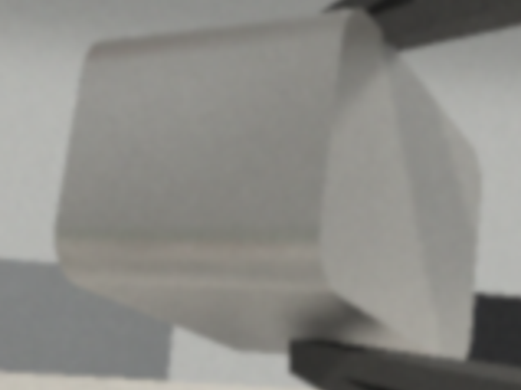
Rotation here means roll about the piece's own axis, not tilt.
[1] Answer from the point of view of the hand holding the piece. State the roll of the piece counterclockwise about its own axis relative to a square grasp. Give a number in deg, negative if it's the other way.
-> -16
